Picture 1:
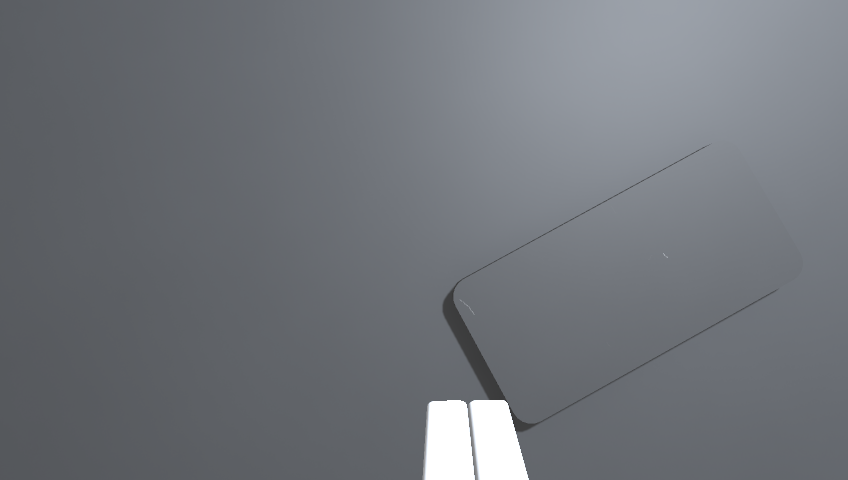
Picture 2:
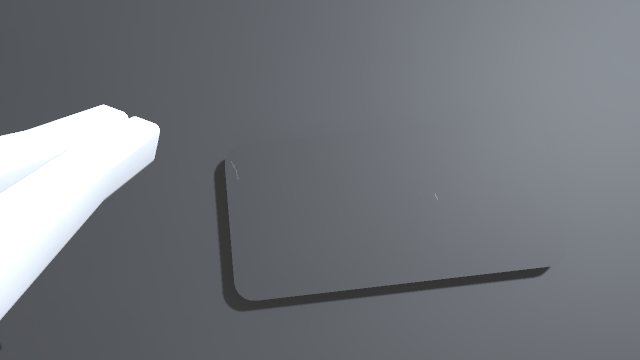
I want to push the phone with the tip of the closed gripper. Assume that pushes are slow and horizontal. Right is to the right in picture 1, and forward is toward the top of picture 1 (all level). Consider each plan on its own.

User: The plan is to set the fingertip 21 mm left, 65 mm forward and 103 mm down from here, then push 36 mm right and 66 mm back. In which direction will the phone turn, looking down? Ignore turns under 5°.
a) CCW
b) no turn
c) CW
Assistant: a

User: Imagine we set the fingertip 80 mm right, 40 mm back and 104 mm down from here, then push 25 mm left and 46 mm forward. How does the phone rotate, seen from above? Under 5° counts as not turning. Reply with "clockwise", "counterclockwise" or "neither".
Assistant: clockwise

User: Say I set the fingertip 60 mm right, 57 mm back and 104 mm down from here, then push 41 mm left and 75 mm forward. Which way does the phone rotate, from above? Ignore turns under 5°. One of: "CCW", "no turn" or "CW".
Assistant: CW

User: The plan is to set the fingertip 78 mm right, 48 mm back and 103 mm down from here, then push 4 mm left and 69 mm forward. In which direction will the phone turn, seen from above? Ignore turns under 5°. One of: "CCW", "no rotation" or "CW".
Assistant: CW

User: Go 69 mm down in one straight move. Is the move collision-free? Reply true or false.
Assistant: true

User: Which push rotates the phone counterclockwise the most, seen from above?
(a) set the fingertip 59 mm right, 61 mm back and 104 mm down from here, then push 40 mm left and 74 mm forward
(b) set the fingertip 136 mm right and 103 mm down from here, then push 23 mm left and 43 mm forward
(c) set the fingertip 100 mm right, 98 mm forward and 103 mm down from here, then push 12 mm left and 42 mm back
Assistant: (b)

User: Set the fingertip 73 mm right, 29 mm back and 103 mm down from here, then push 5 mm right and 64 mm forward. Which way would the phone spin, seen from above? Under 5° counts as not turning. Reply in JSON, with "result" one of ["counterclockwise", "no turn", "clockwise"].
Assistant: {"result": "clockwise"}
